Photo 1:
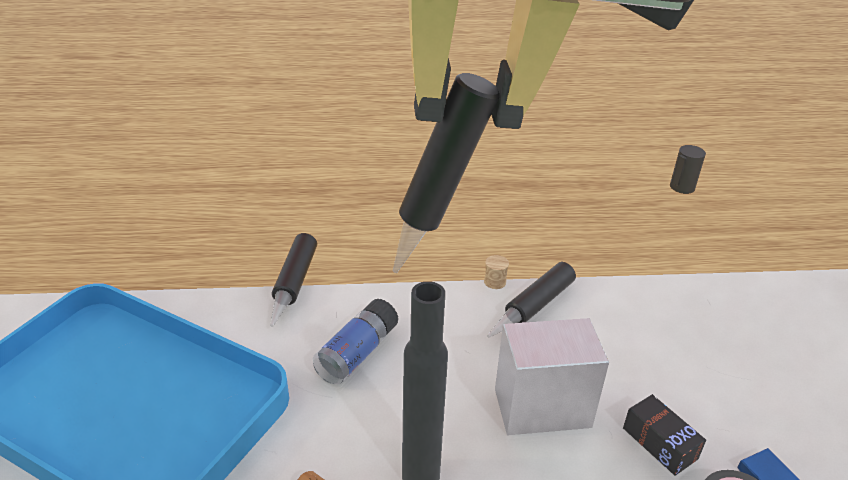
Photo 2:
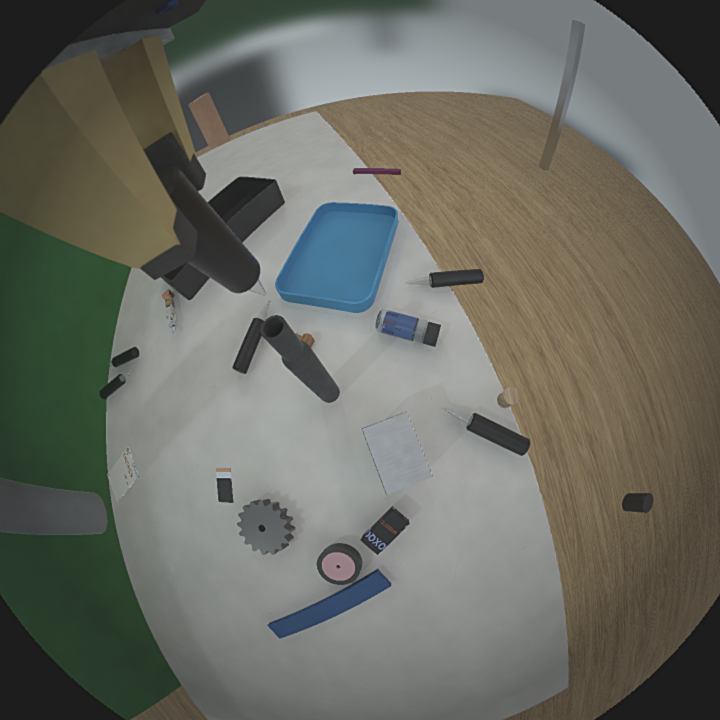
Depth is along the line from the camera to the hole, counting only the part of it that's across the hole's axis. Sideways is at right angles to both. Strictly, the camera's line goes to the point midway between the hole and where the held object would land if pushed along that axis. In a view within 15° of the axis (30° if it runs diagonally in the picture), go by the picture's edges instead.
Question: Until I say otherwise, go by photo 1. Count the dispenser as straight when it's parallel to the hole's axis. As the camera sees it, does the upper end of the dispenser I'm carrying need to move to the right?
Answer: No
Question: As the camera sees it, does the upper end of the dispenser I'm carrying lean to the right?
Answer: Yes
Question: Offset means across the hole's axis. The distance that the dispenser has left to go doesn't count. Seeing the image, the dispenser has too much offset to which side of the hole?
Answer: The left
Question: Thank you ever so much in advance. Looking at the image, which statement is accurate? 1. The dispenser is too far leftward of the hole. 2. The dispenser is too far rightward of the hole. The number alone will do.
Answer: 1
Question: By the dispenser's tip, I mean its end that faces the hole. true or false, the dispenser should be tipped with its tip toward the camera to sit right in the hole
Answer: false
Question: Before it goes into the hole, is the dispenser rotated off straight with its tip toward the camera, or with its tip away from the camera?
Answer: It's rotated with its tip toward the camera.
